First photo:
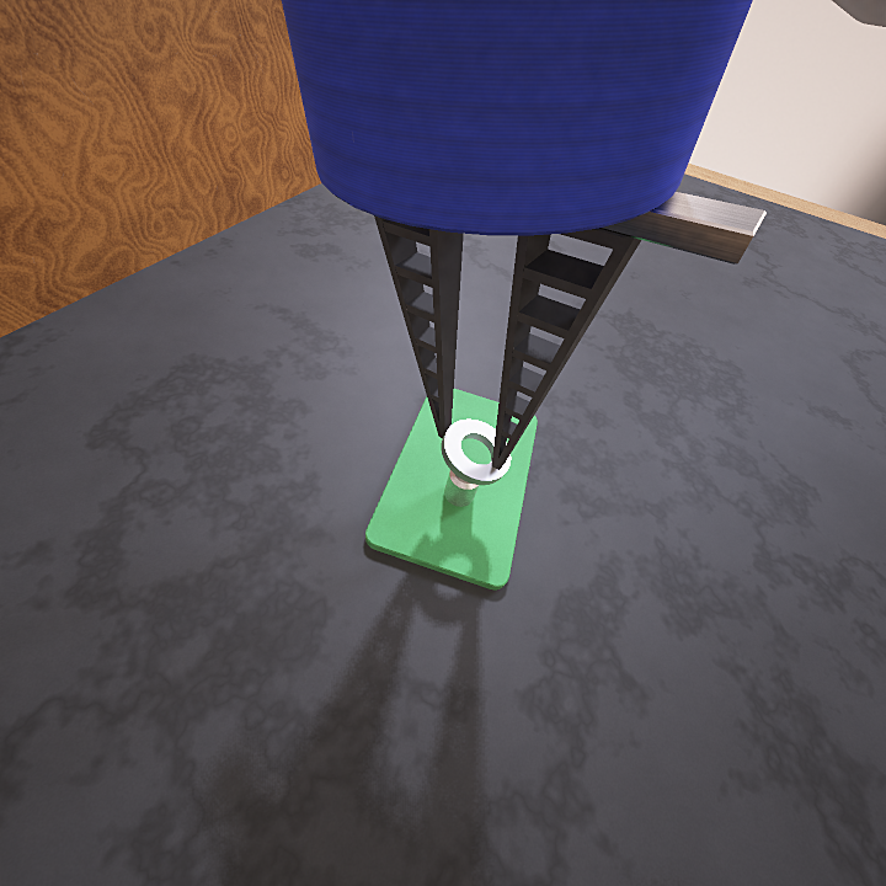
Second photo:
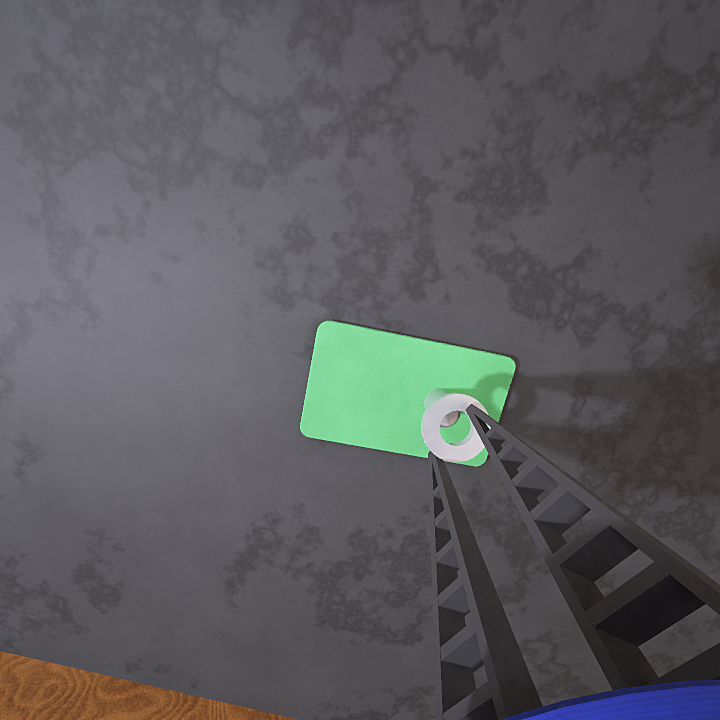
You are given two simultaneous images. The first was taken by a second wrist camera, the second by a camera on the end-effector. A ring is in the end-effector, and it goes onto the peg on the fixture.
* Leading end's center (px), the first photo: [474, 453]
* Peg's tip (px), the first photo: [466, 472]
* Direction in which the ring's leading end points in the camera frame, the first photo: [-0.33, 0.54, 0.77]
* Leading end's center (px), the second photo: [453, 426]
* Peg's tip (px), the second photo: [446, 415]
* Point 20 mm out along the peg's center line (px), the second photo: [459, 432]
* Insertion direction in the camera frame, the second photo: [-0.03, -0.23, 0.97]
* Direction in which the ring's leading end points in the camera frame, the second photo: [-0.06, -0.04, 1.00]
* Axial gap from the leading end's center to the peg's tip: 14.6 mm
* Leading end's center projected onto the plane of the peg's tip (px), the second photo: [445, 414]
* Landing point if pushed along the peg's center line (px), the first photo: [467, 471]

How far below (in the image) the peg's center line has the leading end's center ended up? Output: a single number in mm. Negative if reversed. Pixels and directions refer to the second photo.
-0.6

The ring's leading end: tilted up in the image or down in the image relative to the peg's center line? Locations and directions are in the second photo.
Down
